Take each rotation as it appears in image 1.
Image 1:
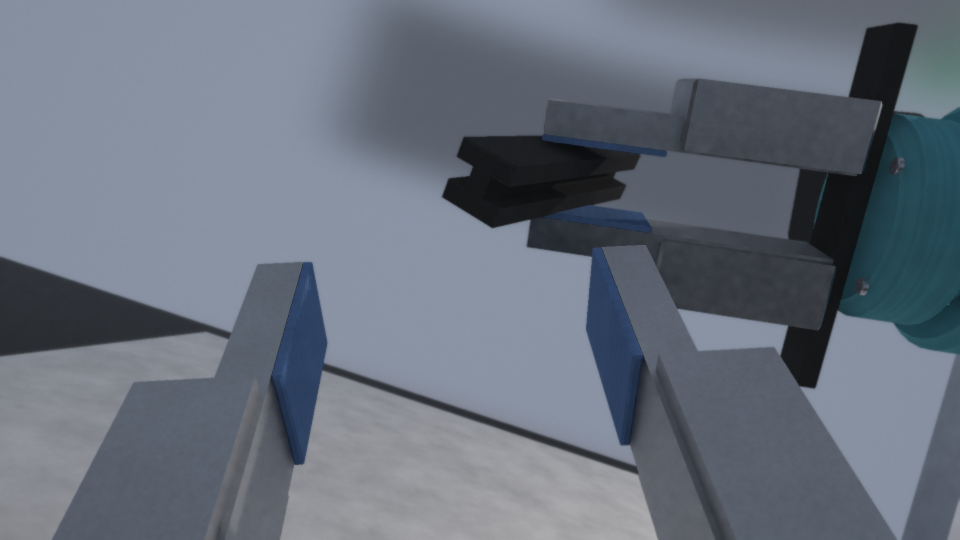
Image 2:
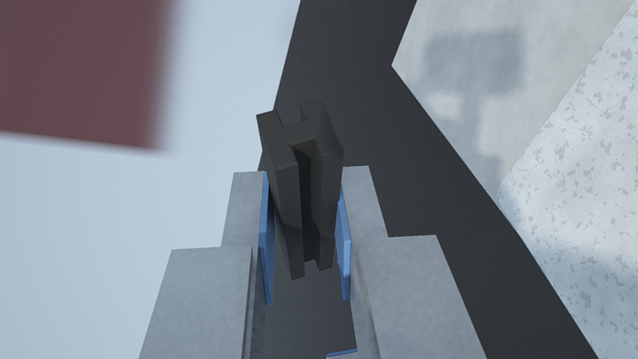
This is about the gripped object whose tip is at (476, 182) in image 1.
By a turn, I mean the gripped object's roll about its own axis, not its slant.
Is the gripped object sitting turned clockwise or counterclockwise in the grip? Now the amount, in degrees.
16° clockwise

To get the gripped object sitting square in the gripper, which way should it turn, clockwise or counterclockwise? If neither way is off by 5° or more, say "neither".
Counterclockwise

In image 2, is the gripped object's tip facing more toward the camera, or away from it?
Away
